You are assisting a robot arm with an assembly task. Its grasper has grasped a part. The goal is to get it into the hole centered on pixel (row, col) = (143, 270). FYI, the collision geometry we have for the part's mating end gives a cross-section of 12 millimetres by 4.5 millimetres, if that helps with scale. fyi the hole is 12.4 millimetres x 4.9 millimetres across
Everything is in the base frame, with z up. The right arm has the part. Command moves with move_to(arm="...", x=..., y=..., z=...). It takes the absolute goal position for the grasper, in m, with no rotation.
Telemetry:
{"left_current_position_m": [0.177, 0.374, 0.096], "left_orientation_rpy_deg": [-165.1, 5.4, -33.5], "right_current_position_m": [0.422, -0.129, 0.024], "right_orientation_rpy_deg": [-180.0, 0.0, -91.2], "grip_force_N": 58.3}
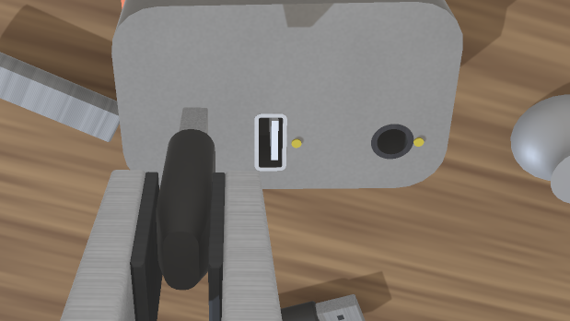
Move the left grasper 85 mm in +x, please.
move_to(arm="left", x=0.262, y=0.374, z=0.096)
